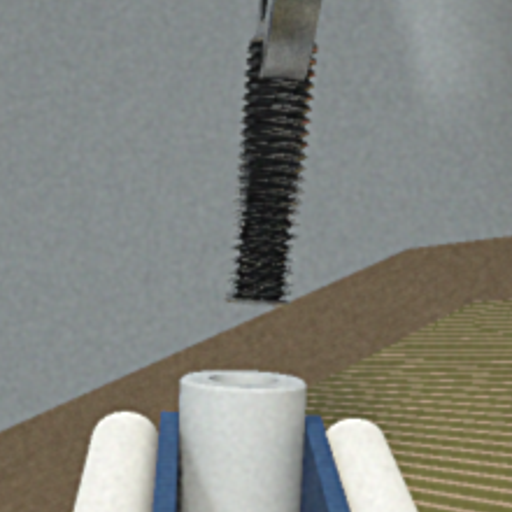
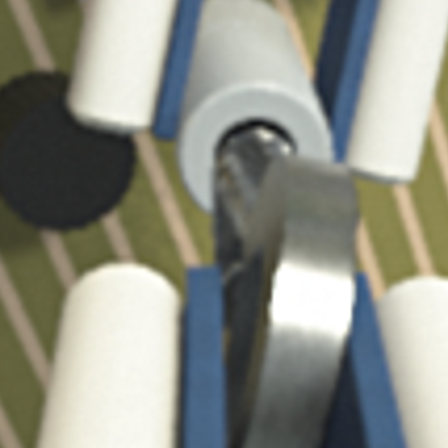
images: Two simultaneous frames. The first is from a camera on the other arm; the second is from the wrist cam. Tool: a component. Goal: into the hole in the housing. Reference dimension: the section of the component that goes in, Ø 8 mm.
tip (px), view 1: [258, 304]
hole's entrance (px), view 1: [243, 379]
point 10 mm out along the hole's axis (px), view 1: [247, 293]
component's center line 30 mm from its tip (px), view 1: [284, 32]
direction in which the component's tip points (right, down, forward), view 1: [-0.09, 0.99, 0.13]
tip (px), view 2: [255, 171]
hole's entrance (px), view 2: [255, 158]
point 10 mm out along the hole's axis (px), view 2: [264, 195]
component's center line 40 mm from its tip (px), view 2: [272, 372]
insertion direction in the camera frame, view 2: [-0.11, -0.36, 0.93]
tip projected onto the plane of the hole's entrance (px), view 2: [247, 138]
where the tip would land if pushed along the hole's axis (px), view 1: [254, 381]
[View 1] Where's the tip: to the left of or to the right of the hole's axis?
right
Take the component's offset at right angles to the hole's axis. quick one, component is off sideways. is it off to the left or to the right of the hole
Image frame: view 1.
to the right
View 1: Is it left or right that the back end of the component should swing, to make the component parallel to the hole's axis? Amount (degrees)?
left, 3.1°
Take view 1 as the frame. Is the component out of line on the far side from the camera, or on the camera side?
On the camera side, 1.7 mm.
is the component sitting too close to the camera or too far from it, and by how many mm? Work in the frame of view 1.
too close to the camera, 1.7 mm
